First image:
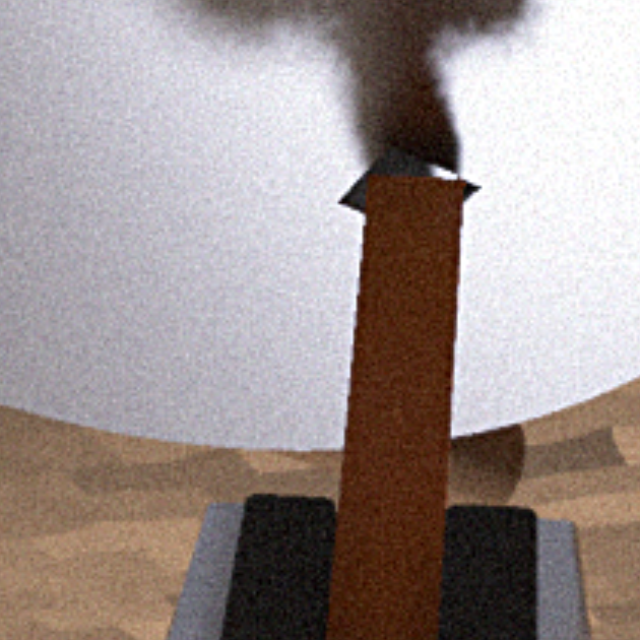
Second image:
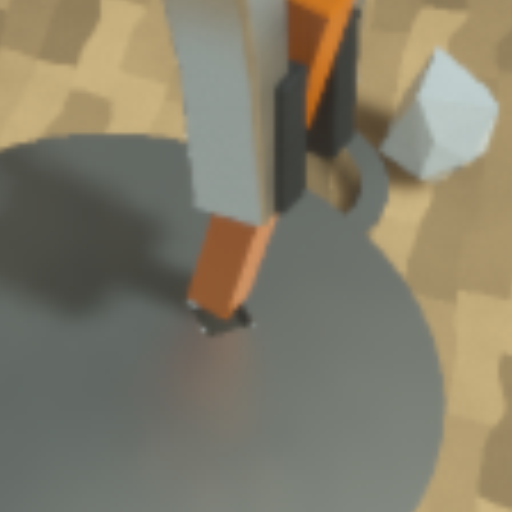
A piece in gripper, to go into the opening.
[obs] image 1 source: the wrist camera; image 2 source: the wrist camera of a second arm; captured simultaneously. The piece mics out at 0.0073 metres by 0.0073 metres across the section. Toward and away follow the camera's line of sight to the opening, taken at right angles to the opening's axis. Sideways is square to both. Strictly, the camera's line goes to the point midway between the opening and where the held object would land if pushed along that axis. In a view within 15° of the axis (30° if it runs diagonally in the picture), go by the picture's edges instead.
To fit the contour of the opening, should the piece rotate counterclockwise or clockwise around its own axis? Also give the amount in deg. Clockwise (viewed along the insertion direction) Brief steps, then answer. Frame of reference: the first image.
Across its leading end, its midline runs from (375, 200) to (457, 204)
Matched to the opening, that would run from (381, 187) to (451, 217)
So it's rolled about 31° counterclockwise
So: Clockwise, 31°
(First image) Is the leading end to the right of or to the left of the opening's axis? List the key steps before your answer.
Leading end at (416, 202), opening at (408, 194)
Gap along the axis ≈ 1.8 mm
Pushed straight in, it lands at (418, 184)
Its miss has a component of 8.8 px right
Scale that way ≈ 12.74 px/mm
Offset = 8.8 / 12.74 = 0.7 mm
So: Right
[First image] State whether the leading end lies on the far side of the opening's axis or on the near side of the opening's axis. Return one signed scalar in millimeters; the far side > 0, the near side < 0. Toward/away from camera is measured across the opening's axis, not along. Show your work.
The first image: leading end at (416, 202), opening at (408, 194)
The second image: leading end at (217, 297), opening at (219, 311)
Let g be the gap along the axis, d the offset away from the first image's camera, and s the offset to the right in the first image
s ≈ 0.7 mm
In the first image it looks 0.5 mm out along the axis: 0.79 g + 0.62 d = 0.5
In the second image it looks -1.1 mm across the axis (right is positive): 0.93 d + 0.36 s = -1.1
Solving: g = 1.8 mm, d = -1.5 mm
So: -1.5
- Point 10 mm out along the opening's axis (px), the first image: (400, 300)
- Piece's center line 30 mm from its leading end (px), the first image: (391, 551)
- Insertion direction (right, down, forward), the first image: [0.06, -0.90, 0.43]
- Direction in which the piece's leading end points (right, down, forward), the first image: [0.06, -0.90, 0.43]
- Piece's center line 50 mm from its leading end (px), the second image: (300, 44)
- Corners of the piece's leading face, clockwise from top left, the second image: (211, 275), (244, 294), (223, 319), (190, 299)
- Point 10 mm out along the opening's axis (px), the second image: (233, 270)
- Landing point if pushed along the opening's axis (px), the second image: (215, 304)
